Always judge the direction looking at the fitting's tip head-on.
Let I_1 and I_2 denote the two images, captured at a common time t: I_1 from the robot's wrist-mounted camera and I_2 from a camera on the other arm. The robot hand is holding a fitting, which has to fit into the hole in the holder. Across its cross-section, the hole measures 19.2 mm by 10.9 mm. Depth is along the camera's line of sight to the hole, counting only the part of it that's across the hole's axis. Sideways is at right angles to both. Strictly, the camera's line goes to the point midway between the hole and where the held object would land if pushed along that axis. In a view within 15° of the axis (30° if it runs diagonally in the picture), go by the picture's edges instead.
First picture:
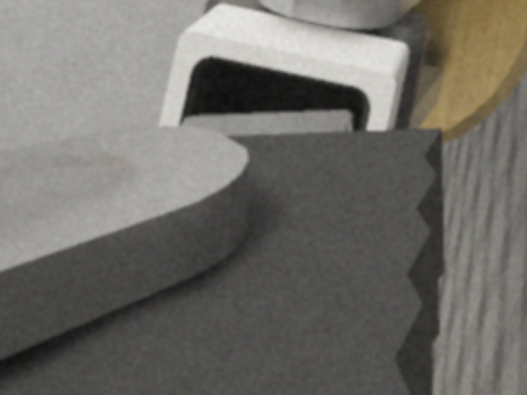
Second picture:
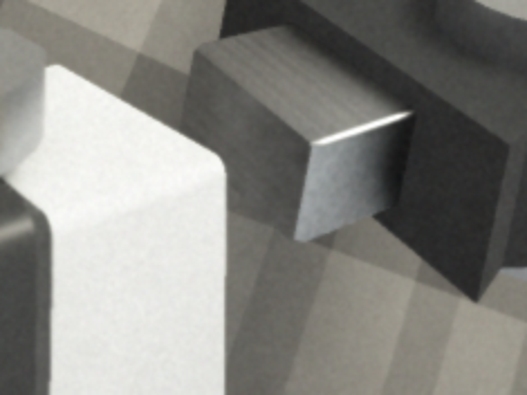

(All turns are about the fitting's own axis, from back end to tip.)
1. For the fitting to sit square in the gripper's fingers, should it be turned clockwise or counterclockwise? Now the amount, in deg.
counterclockwise, 0.1 degrees
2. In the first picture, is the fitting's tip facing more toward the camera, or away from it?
away
